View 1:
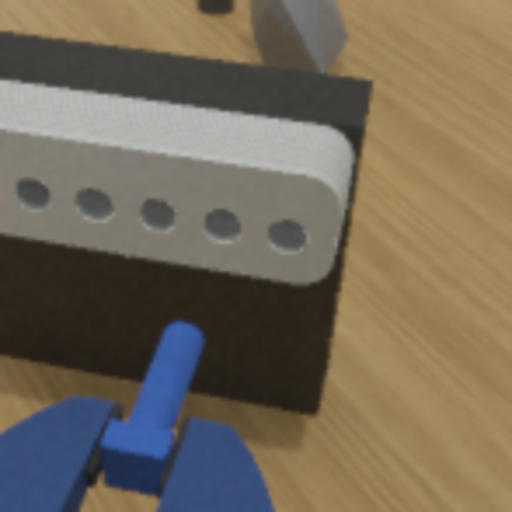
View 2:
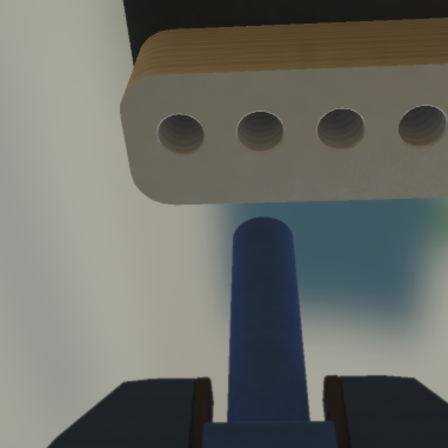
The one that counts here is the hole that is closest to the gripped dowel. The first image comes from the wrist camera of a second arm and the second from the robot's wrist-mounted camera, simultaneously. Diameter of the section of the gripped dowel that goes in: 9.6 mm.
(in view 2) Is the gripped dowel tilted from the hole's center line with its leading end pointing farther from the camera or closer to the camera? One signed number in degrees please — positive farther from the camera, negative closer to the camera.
0

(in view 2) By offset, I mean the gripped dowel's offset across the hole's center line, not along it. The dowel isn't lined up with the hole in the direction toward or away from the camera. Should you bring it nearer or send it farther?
Farther

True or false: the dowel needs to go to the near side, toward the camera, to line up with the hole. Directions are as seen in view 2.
False
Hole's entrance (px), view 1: [221, 226]
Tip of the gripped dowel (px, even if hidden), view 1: [185, 335]
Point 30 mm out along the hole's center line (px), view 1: [194, 296]
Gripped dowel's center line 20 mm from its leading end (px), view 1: [163, 392]
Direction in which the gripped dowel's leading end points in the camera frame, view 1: [0.25, -0.64, 0.73]
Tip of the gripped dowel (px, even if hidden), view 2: [262, 235]
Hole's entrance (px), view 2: [260, 132]
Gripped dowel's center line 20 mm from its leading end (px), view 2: [265, 334]
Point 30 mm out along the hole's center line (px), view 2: [263, 220]
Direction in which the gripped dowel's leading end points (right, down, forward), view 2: [0.02, -0.57, 0.82]
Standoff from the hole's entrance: 39.1 mm
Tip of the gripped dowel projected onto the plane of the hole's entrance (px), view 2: [259, 114]
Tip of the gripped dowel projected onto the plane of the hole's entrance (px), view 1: [221, 240]

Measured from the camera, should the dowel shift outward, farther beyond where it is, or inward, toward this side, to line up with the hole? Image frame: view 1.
Inward

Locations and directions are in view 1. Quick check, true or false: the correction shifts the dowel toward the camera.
True
